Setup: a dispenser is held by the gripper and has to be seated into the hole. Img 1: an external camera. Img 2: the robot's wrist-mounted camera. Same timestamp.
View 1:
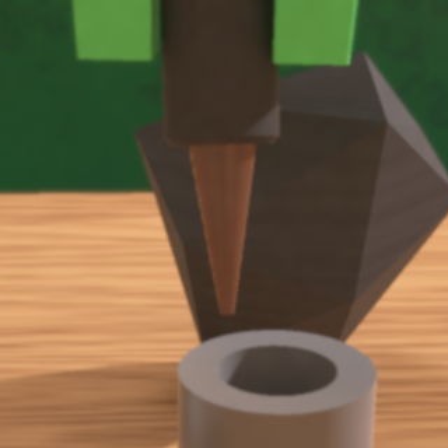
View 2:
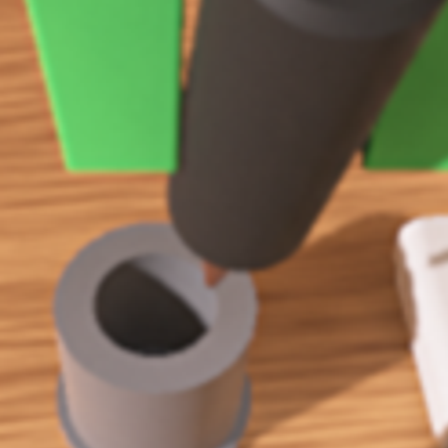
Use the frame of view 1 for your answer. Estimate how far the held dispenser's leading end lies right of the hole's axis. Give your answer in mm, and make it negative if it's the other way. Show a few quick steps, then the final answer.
Tip at (227, 314), hole at (276, 370)
Gap along the axis ≈ 7.5 mm
Pushed straight in, it lands at (226, 362)
Its miss has a component of 50.5 px left
Scale that way ≈ 7.03 px/mm
Offset = 50.5 / 7.03 = 7.2 mm
Answer: -7.2
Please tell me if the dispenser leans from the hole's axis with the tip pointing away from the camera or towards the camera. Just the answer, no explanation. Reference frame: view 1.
towards
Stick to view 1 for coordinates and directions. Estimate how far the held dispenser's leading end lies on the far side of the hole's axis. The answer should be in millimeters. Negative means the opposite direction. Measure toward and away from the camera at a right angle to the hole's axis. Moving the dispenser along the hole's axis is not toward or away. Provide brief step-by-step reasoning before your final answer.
View 1: tip at (227, 314), hole at (276, 370)
View 2: tip at (211, 281), hole at (154, 304)
Let g be the gap along the axis, d the offset away from view 1's camera, and s the offset to the right in view 1
s ≈ -7.2 mm
In view 1 it looks 7.7 mm out along the axis: 0.91 g + 0.42 d + 0.01 s = 7.7
In view 2 it looks 3.0 mm out along the axis: 0.59 g - 0.81 d - 0.05 s = 3.0
Solving: g = 7.5 mm, d = 2.2 mm
Answer: +2.2
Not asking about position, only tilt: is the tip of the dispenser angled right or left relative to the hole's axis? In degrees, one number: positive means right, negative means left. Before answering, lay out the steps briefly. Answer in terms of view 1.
Tip at (227, 314)
30 mm back along its center line: (221, 97)
If it were straight, that would be at (230, 105)
The difference has a component of 10.4 px left
At about 7.38 px/mm, that's 10.4 / 7.38 = 1.4 mm
Its top leans asin(1.4 / 30) = 3° that way, so its tip points right
Answer: +3
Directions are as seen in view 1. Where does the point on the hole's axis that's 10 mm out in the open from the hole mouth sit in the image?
(278, 304)
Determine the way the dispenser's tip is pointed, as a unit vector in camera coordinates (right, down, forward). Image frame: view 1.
[0.03, 0.99, 0.16]
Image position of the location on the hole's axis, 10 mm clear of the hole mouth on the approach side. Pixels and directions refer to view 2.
(155, 256)
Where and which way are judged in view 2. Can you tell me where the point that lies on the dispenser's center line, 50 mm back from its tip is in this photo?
(299, 43)
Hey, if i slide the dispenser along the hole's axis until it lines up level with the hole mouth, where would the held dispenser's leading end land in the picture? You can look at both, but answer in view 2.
(207, 315)
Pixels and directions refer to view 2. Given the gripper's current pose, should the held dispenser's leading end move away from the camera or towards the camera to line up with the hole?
away
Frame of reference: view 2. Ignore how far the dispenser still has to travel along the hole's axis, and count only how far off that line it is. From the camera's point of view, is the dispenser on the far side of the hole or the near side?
The near side
